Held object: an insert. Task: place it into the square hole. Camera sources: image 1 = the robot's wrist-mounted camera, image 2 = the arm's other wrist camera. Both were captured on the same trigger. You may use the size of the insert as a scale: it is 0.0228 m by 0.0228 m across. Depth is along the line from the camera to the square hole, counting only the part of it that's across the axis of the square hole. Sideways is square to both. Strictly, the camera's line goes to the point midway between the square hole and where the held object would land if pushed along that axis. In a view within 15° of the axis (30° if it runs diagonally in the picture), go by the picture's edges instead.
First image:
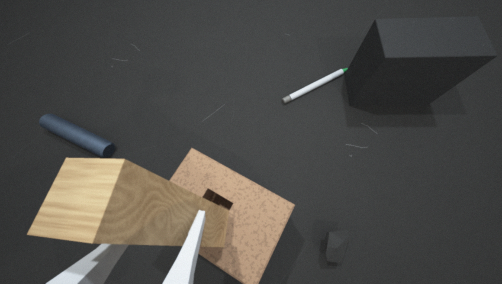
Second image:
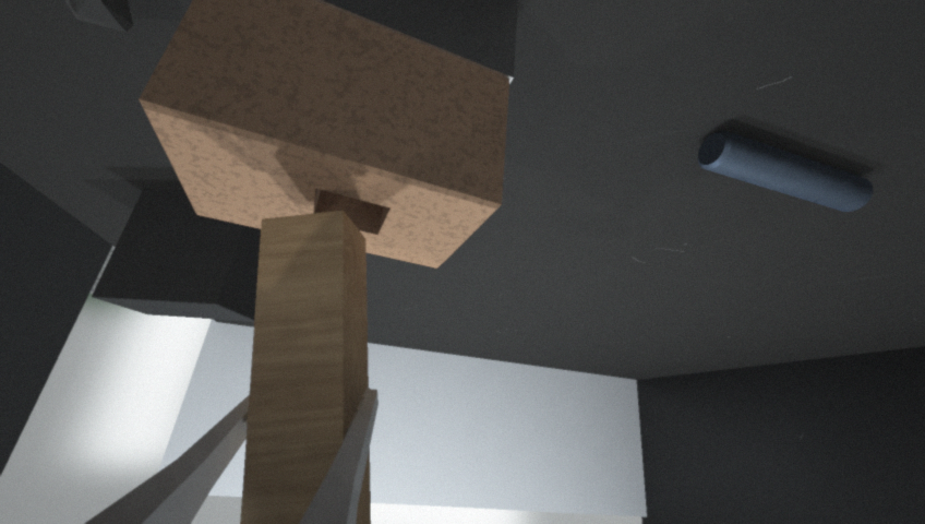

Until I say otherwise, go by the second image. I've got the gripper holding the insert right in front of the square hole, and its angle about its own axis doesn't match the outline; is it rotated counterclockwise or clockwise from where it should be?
It's rotated 24° counterclockwise from where it should be.
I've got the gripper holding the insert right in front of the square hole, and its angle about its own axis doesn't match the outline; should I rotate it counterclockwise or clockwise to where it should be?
Rotate it 24° clockwise.
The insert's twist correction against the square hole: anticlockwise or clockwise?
The twist correction is clockwise.
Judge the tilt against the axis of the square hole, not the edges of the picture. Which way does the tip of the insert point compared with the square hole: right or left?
Left
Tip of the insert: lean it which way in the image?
Right
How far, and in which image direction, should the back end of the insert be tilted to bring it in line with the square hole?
12° to the left
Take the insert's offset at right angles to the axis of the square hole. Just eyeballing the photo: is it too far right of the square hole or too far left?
It's too far left.
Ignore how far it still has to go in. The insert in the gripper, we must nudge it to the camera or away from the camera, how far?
Away from the camera, 8.9 mm.
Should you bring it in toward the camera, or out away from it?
Out away from it
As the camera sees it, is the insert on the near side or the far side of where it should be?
the near side
